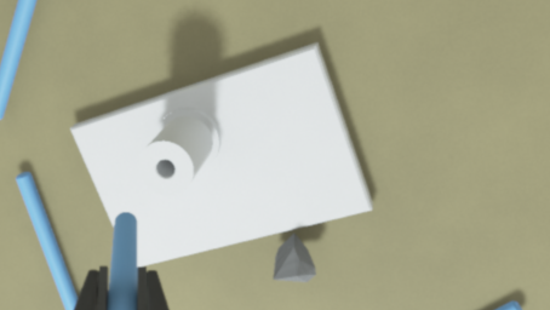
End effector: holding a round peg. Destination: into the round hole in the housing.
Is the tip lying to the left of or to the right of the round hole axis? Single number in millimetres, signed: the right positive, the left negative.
2.6
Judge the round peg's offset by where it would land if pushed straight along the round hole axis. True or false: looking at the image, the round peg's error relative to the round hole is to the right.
True
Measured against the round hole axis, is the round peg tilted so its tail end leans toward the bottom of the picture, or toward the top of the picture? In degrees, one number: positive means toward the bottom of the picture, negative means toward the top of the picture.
-6
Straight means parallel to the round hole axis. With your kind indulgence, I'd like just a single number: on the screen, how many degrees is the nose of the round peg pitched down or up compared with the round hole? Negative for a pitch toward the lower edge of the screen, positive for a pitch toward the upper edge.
-6°
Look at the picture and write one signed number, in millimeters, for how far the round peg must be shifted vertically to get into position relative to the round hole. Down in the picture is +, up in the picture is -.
+2.8 mm
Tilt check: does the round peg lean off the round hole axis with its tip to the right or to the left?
Left
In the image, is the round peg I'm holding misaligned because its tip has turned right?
No
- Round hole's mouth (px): (165, 168)
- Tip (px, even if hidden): (125, 221)
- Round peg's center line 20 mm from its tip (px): (124, 252)
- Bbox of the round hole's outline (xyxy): [155, 159, 175, 177]
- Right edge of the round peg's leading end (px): (134, 221)
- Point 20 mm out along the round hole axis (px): (144, 194)
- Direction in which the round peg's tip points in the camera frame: [-0.02, -0.29, 0.96]
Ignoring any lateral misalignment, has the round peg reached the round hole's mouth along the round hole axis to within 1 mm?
No
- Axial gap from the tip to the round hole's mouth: 43.1 mm
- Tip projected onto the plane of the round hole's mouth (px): (174, 160)
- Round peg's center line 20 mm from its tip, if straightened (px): (96, 258)
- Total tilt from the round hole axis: 19°
